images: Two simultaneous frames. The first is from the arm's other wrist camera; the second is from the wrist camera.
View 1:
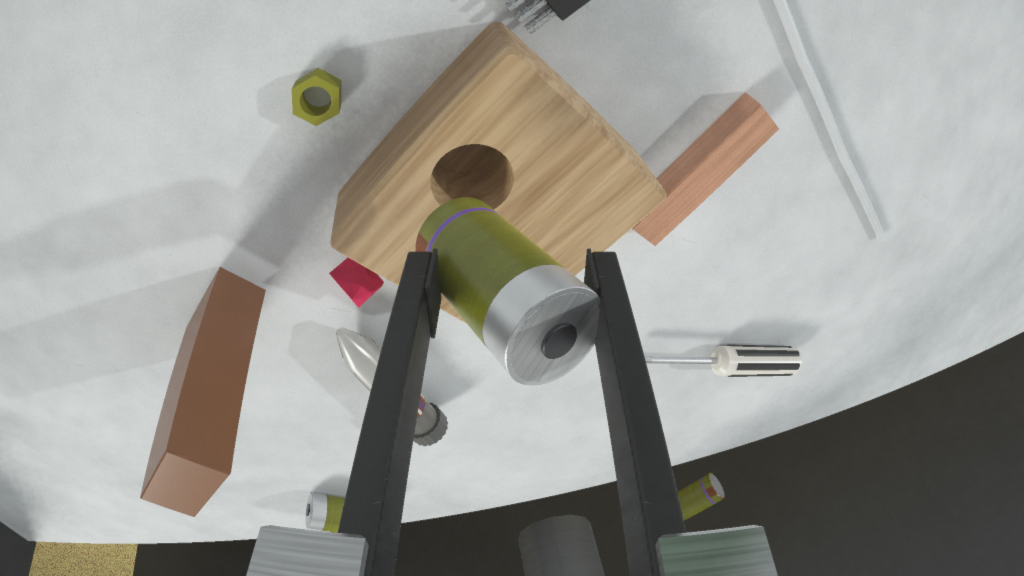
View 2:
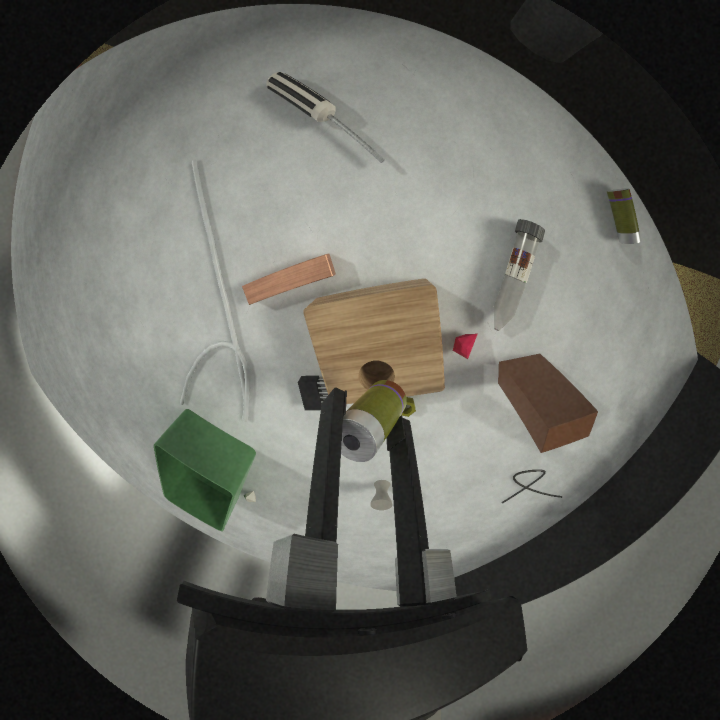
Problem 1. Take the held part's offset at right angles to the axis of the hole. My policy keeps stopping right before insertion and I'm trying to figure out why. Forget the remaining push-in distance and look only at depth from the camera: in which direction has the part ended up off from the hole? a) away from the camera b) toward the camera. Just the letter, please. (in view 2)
a
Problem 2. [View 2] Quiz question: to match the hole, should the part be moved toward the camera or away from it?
Toward it
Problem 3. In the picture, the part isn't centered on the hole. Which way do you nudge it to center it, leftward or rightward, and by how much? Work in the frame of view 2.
Leftward, 8 mm
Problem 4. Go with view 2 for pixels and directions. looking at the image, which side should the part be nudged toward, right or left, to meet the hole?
left
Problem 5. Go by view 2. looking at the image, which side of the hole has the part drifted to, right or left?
right
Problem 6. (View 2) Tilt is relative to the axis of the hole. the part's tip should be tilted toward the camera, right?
yes
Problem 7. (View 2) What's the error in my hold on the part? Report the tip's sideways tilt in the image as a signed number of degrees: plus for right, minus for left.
21°
